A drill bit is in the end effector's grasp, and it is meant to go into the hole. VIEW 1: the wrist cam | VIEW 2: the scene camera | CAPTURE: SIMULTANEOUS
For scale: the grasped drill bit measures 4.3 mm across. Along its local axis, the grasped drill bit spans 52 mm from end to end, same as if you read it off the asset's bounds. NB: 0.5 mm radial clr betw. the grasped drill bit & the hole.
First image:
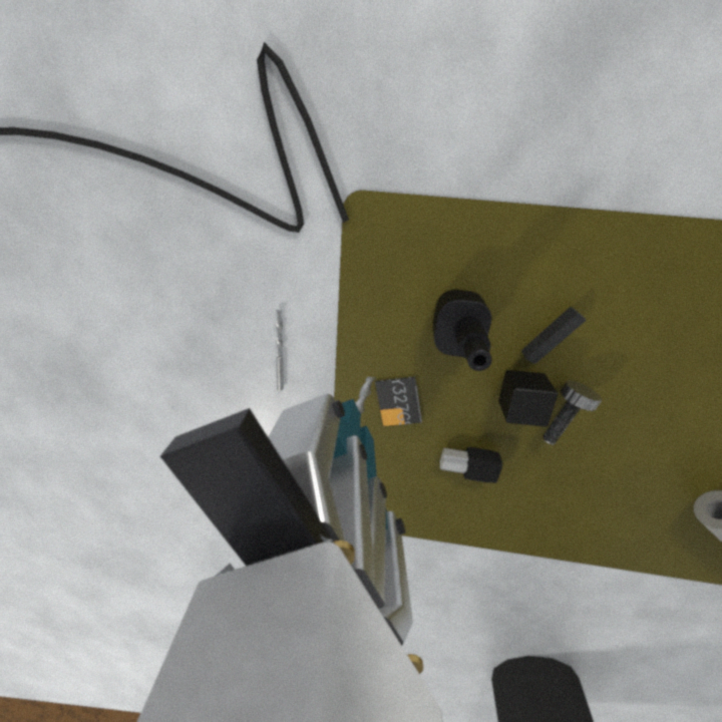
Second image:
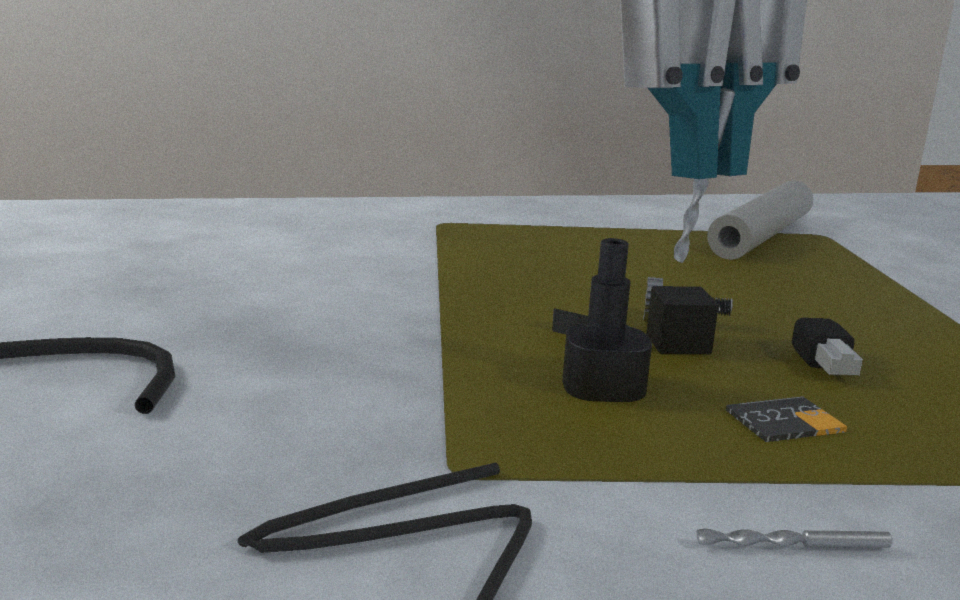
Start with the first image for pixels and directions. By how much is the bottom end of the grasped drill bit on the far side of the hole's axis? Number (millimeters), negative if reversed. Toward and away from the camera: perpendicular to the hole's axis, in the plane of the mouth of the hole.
+1
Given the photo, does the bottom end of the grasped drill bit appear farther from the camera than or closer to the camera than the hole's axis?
farther
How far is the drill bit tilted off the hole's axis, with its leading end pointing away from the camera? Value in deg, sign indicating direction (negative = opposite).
-5.2
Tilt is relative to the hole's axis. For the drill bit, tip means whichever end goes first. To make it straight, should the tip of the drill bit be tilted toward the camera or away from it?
The tip should be tilted 5.2° away from the camera.
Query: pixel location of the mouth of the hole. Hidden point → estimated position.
x=479, y=361
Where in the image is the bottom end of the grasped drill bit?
x=371, y=378
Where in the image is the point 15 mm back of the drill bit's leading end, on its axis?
x=362, y=401
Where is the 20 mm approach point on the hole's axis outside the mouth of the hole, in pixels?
x=489, y=385
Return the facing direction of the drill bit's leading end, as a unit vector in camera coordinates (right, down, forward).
[0.25, -0.52, 0.82]
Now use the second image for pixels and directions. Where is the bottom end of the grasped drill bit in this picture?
x=678, y=259
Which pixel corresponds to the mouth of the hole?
x=614, y=241
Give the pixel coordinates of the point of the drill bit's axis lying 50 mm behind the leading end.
x=725, y=97
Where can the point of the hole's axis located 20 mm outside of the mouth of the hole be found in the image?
x=620, y=184
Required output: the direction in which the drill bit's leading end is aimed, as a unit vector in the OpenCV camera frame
[-0.17, 0.88, 0.44]
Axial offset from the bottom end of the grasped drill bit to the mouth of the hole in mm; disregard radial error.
7 mm
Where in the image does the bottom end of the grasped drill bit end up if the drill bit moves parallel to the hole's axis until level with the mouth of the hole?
x=675, y=281
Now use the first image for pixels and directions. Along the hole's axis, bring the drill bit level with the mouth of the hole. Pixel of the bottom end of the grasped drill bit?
x=372, y=370
